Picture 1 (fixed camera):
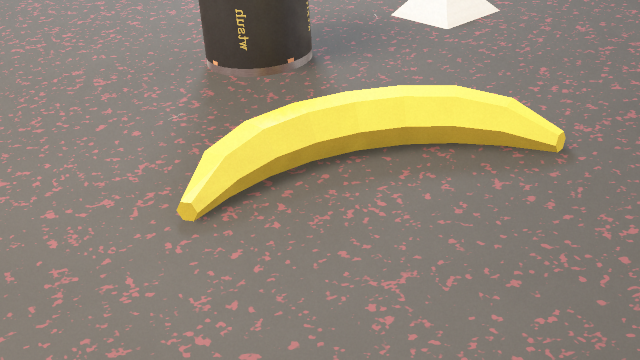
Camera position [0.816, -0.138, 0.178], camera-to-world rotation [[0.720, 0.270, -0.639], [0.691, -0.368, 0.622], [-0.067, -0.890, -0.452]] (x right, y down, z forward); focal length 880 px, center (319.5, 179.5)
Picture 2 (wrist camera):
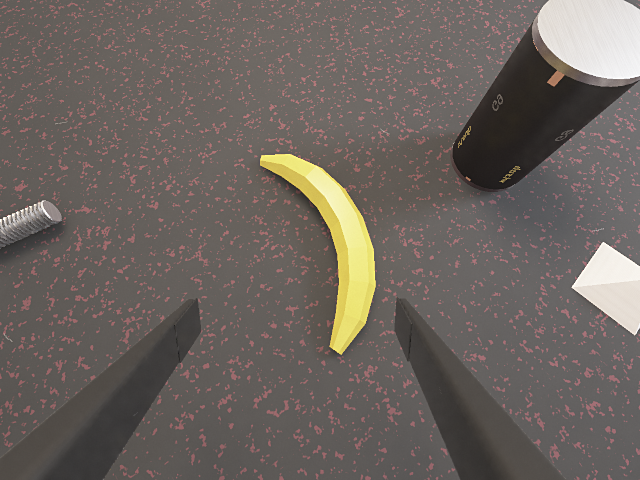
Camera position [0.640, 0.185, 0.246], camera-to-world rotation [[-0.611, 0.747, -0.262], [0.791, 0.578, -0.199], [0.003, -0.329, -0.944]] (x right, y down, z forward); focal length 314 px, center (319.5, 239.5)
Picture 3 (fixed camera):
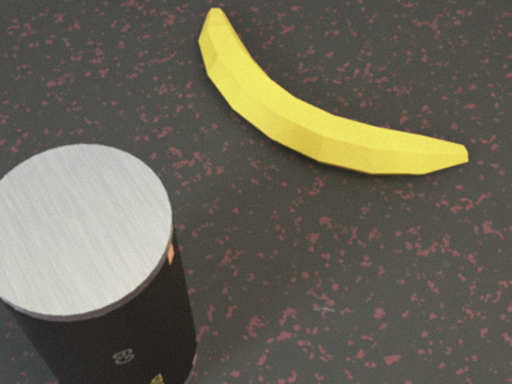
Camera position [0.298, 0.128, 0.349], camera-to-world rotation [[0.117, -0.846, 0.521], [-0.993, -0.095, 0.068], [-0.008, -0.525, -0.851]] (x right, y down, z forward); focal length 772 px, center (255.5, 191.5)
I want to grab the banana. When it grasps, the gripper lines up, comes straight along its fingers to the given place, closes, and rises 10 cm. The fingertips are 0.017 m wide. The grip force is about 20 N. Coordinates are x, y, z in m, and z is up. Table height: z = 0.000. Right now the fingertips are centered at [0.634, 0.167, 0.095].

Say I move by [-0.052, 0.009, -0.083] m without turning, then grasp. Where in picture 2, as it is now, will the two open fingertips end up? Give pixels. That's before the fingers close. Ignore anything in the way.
[296, 278] and [417, 277]

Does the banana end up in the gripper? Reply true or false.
true

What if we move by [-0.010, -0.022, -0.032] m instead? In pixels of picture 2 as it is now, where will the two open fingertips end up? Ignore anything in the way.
[204, 283] and [360, 283]

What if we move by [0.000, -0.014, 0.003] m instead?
[175, 294] and [371, 293]

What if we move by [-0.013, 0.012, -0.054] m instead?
[258, 319] and [403, 318]

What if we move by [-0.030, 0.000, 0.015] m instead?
[234, 258] and [438, 257]

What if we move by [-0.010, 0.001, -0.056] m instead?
[243, 312] and [385, 311]

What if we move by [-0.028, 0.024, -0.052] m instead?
[287, 310] and [432, 309]

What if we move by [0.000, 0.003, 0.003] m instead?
[201, 317] and [401, 316]

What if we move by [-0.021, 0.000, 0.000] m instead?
[230, 279] and [419, 278]
